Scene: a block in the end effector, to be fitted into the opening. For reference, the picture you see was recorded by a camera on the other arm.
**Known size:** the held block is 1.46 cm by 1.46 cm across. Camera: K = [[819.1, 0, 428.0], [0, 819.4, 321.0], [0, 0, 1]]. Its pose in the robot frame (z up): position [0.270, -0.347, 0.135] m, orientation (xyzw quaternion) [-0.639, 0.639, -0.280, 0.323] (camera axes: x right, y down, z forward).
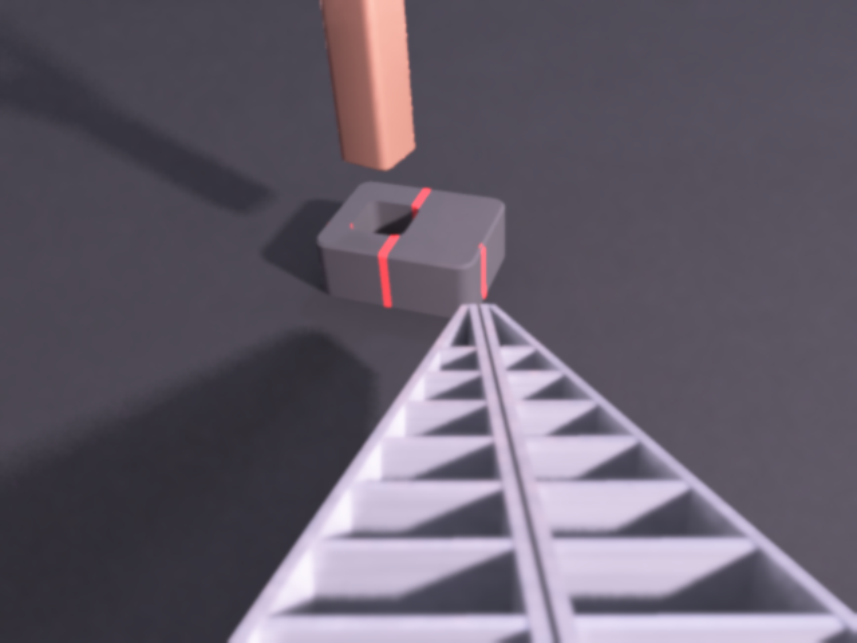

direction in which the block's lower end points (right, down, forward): [0.06, 0.77, 0.63]
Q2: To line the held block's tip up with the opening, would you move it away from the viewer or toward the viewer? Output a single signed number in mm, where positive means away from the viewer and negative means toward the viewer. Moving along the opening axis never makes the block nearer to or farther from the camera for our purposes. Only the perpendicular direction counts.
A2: 3.4
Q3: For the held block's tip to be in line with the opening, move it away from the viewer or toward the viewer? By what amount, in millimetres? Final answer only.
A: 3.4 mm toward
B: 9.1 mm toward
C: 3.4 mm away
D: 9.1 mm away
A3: C
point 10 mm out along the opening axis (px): [381, 185]
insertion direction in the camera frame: [0.06, 0.77, 0.63]
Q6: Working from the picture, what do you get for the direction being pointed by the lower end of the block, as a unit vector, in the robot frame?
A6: [0.00, 0.00, -1.00]
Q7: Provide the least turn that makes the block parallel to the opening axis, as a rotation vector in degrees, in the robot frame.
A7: [0, 0, 0]
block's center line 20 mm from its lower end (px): [370, 78]
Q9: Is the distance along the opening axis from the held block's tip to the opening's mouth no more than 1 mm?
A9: no
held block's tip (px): [378, 154]
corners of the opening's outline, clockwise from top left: [370, 199], [422, 207], [401, 237], [347, 229]
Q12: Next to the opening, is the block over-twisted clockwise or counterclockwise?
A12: clockwise
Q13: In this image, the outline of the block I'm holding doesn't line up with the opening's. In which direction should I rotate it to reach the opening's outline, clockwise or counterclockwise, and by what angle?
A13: Counterclockwise, 11°.
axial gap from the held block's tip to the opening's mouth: 20.7 mm
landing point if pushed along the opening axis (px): [385, 224]
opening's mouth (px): [385, 218]
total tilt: 0°
